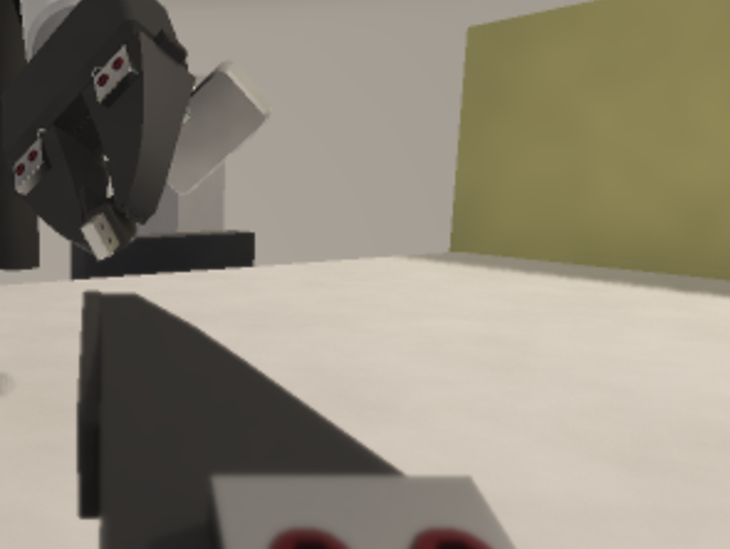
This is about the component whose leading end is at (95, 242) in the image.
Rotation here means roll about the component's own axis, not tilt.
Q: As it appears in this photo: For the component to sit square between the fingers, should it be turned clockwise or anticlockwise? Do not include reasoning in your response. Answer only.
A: Anticlockwise
